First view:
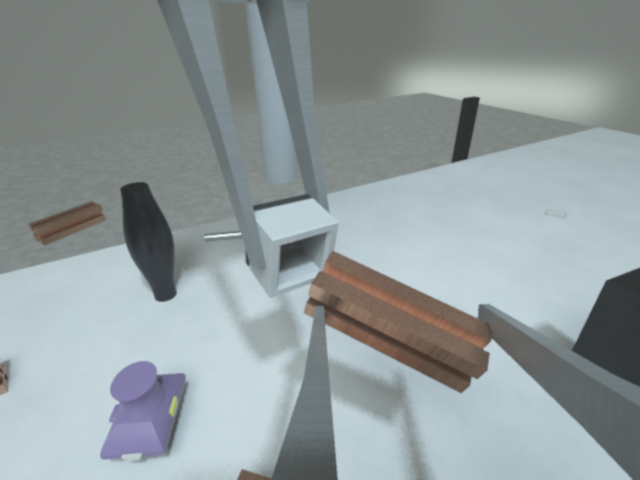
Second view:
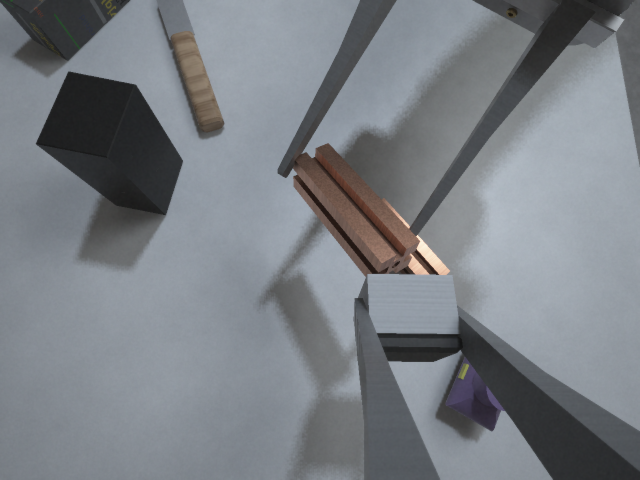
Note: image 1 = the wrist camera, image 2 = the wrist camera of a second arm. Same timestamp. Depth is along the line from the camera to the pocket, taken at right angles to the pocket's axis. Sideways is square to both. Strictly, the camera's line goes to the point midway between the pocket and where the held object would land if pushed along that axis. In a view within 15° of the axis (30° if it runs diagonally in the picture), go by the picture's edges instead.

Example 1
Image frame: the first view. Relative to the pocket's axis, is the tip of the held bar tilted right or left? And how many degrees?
23° left

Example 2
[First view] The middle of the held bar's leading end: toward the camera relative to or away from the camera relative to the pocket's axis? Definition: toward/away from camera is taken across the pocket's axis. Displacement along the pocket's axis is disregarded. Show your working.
The first view: tip at (317, 281), pocket at (304, 260)
The second view: tip at (396, 264), pocket at (400, 287)
Let g be the gap along the axis, d the offset away from the first view's camera, and s the offset to the right in the first view
s ≈ -1.3 mm
In the first view it looks 10.1 mm out along the axis: 0.78 g + 0.63 d = 10.1
In the second view it looks 9.4 mm out along the axis: 0.96 g - 0.2 d + 0.21 s = 9.4
Solving: g = 10.7 mm, d = 2.8 mm
=> Away

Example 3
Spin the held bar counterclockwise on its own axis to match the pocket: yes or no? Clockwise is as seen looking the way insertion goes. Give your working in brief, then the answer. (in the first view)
Across its tip, its midline runs from (307, 299) to (327, 265)
Matched to the pocket, that would run from (307, 297) to (327, 267)
So it's rolled about 5° counterclockwise
=> No

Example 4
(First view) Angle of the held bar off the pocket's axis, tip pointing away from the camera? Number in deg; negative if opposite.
-26

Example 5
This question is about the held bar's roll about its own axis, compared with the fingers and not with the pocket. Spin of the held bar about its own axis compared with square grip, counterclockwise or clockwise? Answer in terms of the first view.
Clockwise

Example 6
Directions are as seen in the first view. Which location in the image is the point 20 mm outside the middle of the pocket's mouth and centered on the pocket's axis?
(330, 291)

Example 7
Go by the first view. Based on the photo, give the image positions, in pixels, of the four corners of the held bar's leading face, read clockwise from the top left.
(332, 250), (323, 280), (303, 313), (311, 283)

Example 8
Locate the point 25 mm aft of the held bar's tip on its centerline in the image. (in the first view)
(374, 309)

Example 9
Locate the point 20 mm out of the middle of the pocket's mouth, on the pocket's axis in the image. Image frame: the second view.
(396, 241)

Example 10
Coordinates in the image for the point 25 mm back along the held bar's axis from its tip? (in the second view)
(360, 223)

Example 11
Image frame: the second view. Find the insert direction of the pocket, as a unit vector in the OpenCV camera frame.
[-0.01, 0.91, -0.41]

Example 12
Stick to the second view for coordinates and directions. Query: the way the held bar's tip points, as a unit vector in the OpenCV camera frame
[0.55, 0.71, -0.44]

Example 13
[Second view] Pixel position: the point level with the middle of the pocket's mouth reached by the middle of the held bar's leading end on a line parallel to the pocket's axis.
(398, 289)

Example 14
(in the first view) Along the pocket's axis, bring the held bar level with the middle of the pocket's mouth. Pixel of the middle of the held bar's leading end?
(304, 266)
